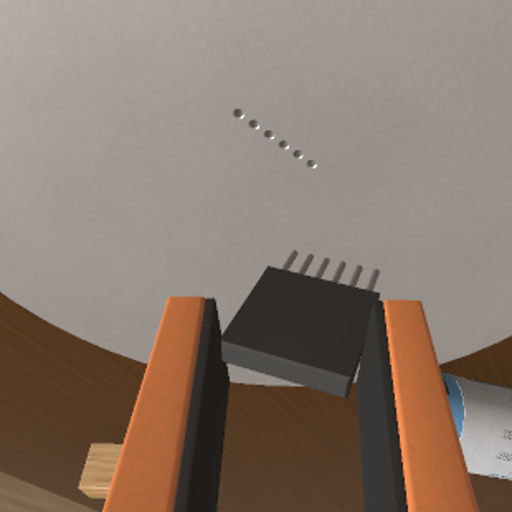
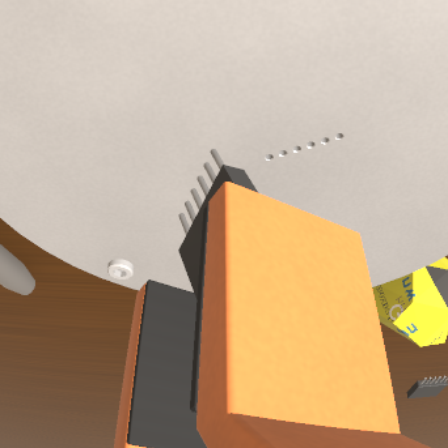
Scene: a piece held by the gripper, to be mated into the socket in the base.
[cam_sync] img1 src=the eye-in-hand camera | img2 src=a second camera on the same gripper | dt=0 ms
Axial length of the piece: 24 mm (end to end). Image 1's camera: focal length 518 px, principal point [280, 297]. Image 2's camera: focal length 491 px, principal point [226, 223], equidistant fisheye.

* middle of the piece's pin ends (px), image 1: [334, 262]
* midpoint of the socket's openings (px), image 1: [276, 140]
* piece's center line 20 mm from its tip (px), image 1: [291, 349]
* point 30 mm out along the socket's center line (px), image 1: [258, 313]
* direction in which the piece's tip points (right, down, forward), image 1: [0.34, -0.58, 0.74]
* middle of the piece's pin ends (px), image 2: [196, 184]
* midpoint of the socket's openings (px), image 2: [303, 147]
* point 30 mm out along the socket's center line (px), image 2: [324, 299]
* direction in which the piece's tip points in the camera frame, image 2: [-0.32, -0.63, 0.71]
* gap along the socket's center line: 8.4 mm
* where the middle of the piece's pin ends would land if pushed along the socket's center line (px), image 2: [199, 149]
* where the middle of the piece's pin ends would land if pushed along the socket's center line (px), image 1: [334, 223]
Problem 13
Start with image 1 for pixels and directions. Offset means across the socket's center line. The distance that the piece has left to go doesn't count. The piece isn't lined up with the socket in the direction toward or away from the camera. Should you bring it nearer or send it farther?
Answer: Nearer
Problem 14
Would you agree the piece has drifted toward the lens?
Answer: No
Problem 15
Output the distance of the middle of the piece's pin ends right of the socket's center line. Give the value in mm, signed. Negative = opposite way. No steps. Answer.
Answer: 9.1
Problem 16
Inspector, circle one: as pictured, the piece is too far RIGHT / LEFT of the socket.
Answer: Right
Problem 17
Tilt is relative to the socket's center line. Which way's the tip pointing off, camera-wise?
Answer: Away from the camera.
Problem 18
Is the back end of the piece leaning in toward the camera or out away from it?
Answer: toward
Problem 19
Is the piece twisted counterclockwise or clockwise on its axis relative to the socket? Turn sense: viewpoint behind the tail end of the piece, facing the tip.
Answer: counterclockwise
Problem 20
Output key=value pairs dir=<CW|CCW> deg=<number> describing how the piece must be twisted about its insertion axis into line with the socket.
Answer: dir=CW deg=38
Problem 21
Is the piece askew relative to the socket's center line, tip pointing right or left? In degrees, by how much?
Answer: right, 17°
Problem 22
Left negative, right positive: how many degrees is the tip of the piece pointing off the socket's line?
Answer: 17°
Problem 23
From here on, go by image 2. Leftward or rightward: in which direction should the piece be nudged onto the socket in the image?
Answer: Rightward
